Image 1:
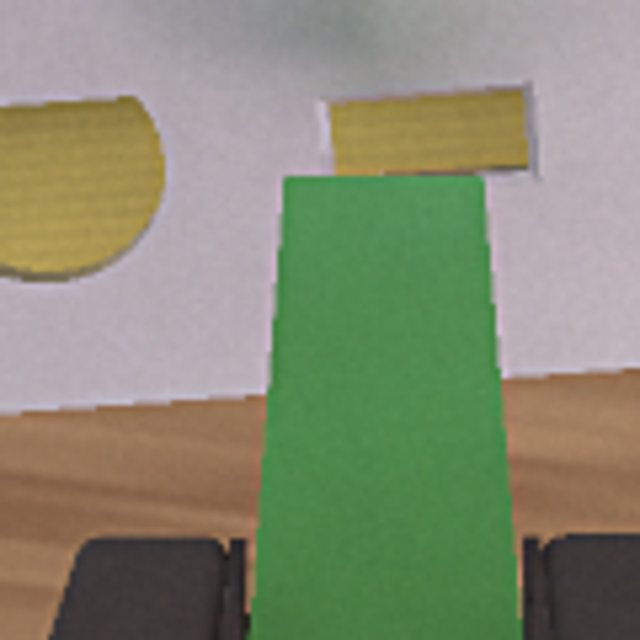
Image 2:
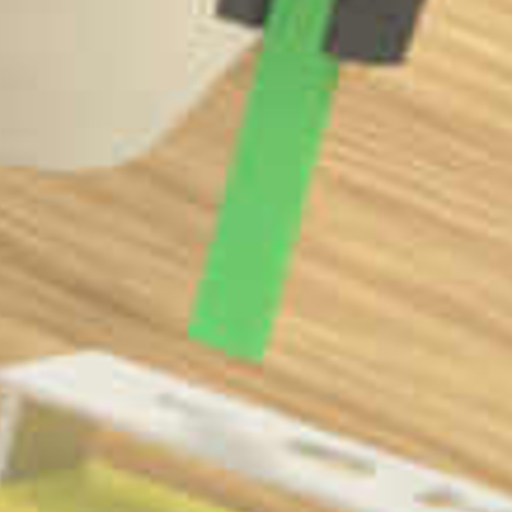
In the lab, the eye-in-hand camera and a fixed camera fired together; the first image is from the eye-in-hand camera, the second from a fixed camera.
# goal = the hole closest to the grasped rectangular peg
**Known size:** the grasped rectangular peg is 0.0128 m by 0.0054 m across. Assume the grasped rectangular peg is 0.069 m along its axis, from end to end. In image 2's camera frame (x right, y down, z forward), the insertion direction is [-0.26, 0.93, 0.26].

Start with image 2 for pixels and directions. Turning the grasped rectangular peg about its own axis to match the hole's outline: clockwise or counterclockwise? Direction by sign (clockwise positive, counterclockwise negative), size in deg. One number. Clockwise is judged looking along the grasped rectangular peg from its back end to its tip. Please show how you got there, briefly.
Across its tip, its midline runs from (193, 336) to (256, 360)
Matched to the hole, that would run from (191, 336) to (257, 359)
So it's rolled about 4° clockwise
So: -4
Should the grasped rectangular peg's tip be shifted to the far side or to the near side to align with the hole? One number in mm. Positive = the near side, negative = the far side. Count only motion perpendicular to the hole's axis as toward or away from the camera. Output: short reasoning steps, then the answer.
Image 2: tip at (224, 348), hole at (191, 408)
Image 1: tip at (384, 214), hole at (429, 141)
Let g be the gap along the axis, d the offset away from image 2's camera, and s the offset to the right in image 2
s ≈ 2.9 mm
In image 2 it looks 11.3 mm out along the axis: 0.98 g + 0.21 d = 11.3
In image 1 it looks 4.6 mm out along the axis: 0.38 g + 0.85 d + 0.36 s = 4.6
Solving: g = 11.8 mm, d = -1.1 mm
So: -1.1
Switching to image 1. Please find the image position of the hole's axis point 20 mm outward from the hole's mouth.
(434, 265)
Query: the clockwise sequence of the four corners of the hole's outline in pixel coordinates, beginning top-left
(327, 107), (524, 93), (529, 174), (334, 189)
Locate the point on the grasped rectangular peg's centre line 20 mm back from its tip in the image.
(384, 355)
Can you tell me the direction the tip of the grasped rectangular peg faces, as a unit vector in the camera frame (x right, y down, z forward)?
[-0.01, -0.32, 0.95]
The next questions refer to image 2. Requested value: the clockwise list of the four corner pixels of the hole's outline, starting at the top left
(150, 397), (164, 394), (232, 419), (218, 422)
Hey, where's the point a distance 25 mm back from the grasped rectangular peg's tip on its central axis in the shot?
(261, 206)
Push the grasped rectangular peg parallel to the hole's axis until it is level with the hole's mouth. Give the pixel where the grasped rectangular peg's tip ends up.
(207, 414)
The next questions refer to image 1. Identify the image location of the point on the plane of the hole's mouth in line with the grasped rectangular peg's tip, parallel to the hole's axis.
(383, 143)
